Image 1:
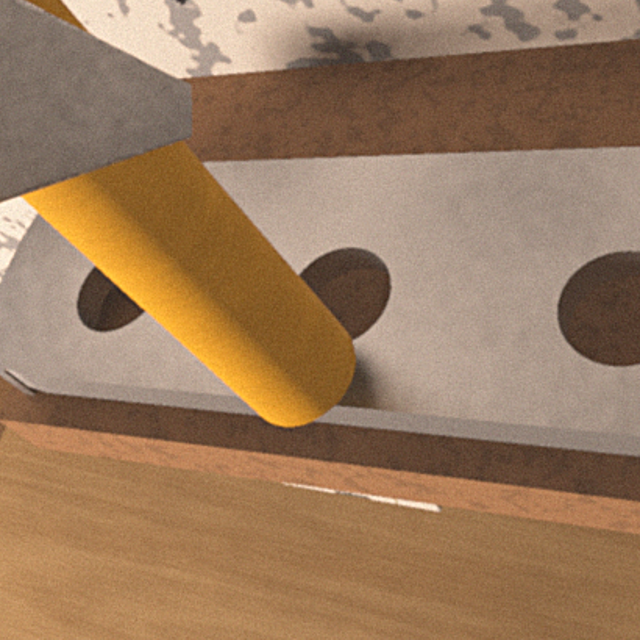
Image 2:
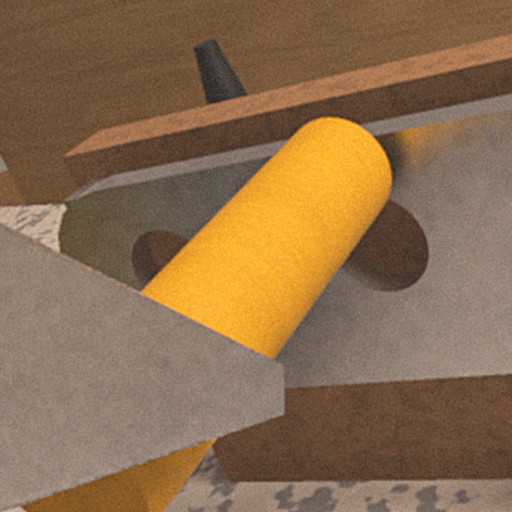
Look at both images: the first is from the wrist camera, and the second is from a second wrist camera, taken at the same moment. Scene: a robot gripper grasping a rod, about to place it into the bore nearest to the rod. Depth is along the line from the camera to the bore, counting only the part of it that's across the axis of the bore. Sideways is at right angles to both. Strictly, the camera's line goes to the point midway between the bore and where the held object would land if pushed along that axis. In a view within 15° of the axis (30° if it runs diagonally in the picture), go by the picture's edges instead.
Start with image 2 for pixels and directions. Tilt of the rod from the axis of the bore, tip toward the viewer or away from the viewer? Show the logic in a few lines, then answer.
Tip at (338, 172)
50 mm back along its center line: (214, 321)
If it were straight, that would be at (202, 321)
The difference has a component of 7.7 px toward the viewer
At about 4.92 px/mm, that's 7.7 / 4.92 = 1.6 mm
Its rear end leans asin(1.6 / 50) = 2° that way, so its tip points away from the viewer
=> Away
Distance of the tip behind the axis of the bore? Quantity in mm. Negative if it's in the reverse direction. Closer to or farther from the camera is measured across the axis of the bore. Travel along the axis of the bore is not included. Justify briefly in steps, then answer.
Image 2: tip at (338, 172), bore at (378, 245)
Image 1: tip at (301, 370), bore at (337, 295)
Let g be the gap along the axis, d the offset away from image 2's camera, and s the offset to the right in image 2
s ≈ -14.0 mm
In image 2 it looks -5.7 mm out along the axis: 0.59 g + 0.81 d + 0.05 s = -5.7
In image 1 it looks -6.0 mm out along the axis: 0.63 g - 0.16 d + 0.76 s = -6.0
Solving: g = 4.9 mm, d = -9.7 mm
=> -9.7
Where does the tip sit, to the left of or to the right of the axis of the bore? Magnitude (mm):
Left, 14.0 mm
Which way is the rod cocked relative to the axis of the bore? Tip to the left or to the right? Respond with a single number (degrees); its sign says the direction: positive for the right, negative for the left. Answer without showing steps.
-1
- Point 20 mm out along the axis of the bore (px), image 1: (290, 234)
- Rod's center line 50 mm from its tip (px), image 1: (134, 198)
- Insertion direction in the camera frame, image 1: [0.41, 0.59, 0.69]
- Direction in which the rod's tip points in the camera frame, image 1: [0.45, 0.59, 0.67]
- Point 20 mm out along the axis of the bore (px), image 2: (337, 299)
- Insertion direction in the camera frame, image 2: [0.35, -0.62, 0.70]
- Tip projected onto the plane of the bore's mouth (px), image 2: (348, 161)
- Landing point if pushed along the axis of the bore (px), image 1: (312, 382)
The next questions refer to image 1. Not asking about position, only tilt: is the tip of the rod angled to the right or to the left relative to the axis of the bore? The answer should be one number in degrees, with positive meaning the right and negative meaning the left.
1
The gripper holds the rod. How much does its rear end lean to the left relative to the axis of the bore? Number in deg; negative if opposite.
1
